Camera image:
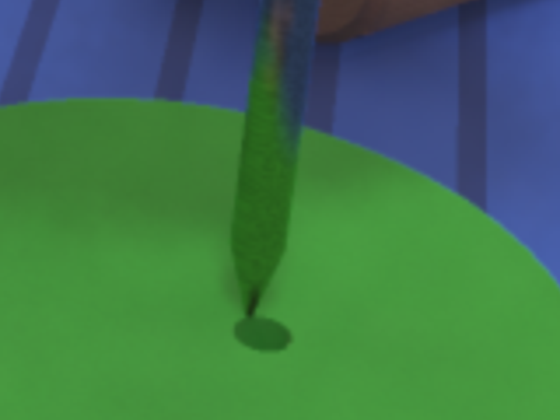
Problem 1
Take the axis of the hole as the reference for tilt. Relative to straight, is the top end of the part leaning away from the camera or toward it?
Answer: It leans 2 degrees away from the camera.
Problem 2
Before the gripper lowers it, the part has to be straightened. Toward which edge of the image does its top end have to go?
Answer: Right
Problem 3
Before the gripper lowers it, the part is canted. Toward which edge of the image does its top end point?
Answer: Left
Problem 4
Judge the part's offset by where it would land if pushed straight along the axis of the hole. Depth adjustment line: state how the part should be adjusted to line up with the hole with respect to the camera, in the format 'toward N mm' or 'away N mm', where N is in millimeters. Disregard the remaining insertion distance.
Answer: toward 2.7 mm
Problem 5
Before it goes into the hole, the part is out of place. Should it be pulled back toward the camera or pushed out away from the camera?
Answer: Pulled back
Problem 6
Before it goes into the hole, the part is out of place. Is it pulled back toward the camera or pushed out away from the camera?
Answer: Pushed out
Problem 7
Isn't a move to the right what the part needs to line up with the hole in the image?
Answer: Yes
